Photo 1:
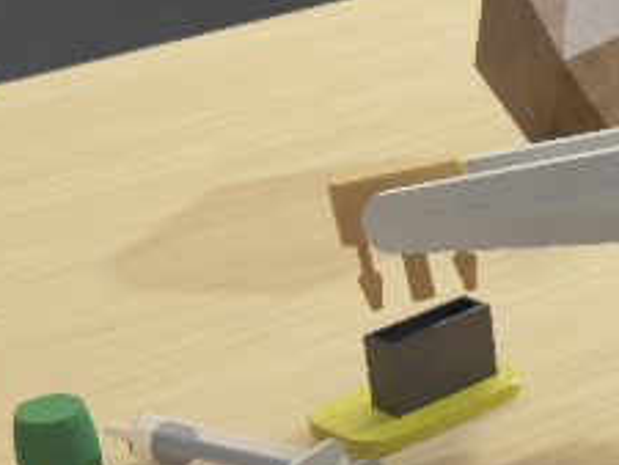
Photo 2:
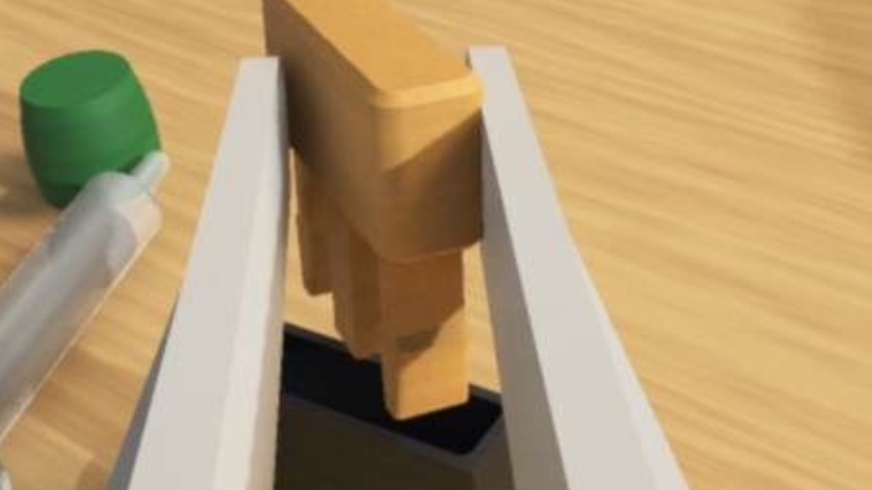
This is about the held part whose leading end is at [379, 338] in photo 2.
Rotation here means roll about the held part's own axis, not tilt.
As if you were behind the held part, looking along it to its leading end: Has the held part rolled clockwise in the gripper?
No

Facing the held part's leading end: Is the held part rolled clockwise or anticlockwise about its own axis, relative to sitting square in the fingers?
Clockwise

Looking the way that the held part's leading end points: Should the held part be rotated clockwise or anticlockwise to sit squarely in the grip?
Clockwise

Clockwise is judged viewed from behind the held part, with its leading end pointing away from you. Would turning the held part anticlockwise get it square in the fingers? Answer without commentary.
No
